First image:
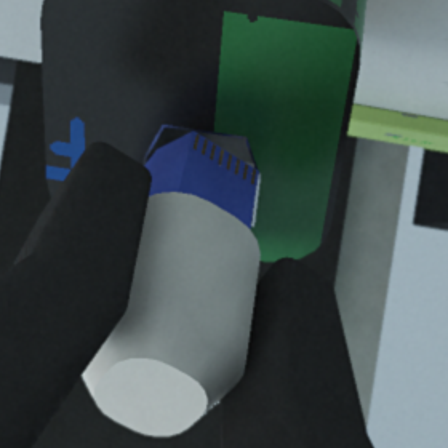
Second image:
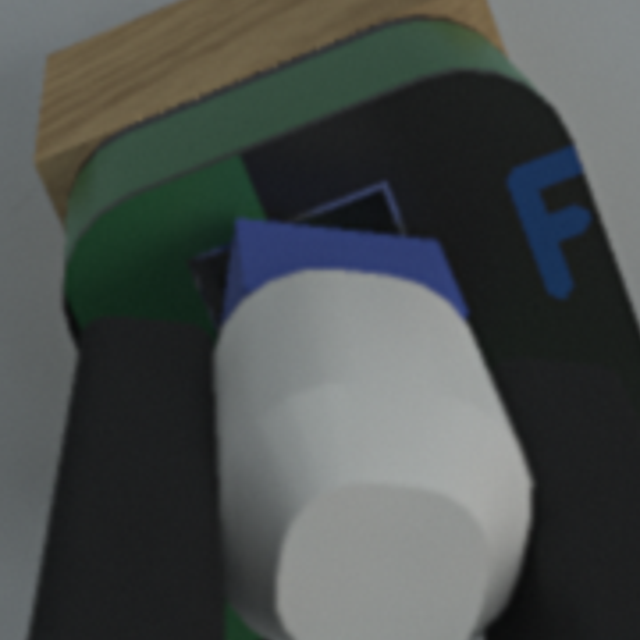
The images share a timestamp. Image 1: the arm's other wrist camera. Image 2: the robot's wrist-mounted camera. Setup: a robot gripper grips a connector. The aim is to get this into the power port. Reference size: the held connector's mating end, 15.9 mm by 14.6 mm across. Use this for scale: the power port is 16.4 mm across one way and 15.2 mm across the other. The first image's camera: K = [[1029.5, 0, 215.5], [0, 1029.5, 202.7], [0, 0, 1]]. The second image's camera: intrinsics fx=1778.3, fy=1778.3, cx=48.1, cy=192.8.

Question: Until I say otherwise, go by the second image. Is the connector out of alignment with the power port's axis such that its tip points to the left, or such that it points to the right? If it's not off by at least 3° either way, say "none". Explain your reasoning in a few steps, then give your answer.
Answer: Tip at x=322, y=313
30 mm back along its center line: x=362, y=492
If it were straight, that would be at x=378, y=485
The difference has a component of 16.9 px to the left
At about 15.69 px/mm, that's 16.9 / 15.69 = 1.1 mm
Its back end leans asin(1.1 / 30) = 2° that way, so its tip points to the right
Answer: none

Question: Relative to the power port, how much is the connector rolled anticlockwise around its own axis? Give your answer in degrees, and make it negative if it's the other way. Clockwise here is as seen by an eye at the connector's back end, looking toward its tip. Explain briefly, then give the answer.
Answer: Across its tip, its midline runs from x=224, y=302 to x=421, y=325
Matched to the power port, that would run from x=230, y=348 to x=416, y=279
So it's rolled about 29° clockwise
Answer: -29

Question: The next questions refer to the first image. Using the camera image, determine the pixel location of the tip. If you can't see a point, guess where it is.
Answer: x=198, y=183

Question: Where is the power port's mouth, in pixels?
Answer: x=201, y=175

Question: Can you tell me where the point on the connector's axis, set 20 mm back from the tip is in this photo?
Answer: x=177, y=276

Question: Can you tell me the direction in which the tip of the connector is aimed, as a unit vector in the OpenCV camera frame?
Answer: [0.12, -0.62, 0.78]

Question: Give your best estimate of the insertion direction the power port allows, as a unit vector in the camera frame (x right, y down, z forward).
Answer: [0.16, -0.61, 0.77]

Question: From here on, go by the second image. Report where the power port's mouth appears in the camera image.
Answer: x=320, y=306

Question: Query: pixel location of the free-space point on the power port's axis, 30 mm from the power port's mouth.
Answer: x=374, y=474

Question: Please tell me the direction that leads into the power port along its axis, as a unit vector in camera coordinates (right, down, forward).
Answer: [0.03, -0.30, 0.95]

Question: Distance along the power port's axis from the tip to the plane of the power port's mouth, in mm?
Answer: 1.8 mm

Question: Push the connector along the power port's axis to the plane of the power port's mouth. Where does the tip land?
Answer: x=320, y=305

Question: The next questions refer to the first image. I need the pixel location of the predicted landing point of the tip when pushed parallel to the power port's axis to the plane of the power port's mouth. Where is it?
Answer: x=201, y=175
